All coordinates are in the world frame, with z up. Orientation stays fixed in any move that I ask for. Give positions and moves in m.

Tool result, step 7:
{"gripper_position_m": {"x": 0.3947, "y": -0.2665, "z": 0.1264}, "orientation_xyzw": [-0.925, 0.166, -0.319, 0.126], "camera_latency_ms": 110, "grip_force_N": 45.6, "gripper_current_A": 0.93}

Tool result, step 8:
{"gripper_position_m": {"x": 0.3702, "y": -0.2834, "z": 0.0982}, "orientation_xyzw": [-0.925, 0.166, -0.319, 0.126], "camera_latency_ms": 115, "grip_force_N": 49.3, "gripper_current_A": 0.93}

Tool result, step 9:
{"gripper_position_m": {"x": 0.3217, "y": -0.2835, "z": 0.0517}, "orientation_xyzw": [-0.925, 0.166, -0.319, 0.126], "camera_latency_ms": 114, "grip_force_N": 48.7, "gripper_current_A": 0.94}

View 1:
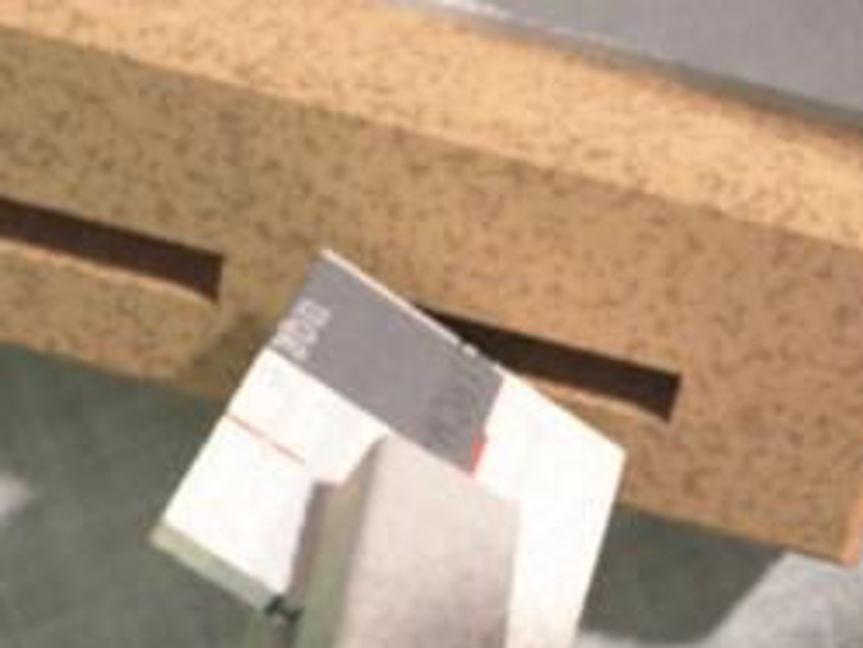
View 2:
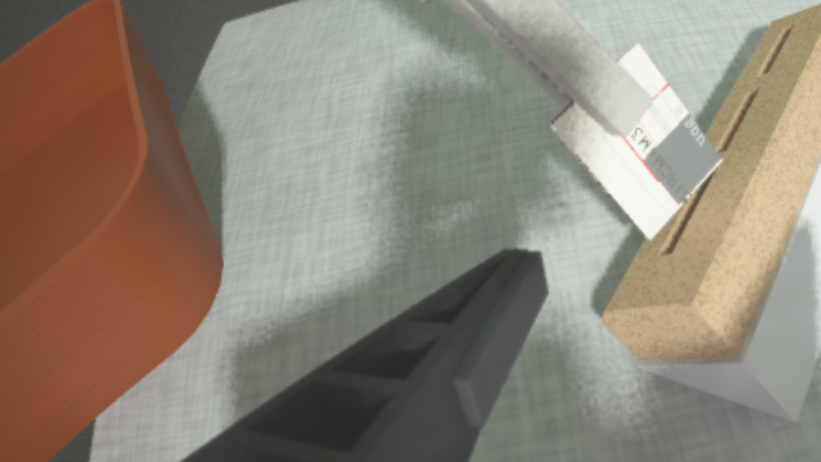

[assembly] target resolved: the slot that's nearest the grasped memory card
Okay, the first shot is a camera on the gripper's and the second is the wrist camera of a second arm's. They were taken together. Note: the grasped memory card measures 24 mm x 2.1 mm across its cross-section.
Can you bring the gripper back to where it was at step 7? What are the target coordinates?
{"x": 0.3947, "y": -0.2665, "z": 0.1264}
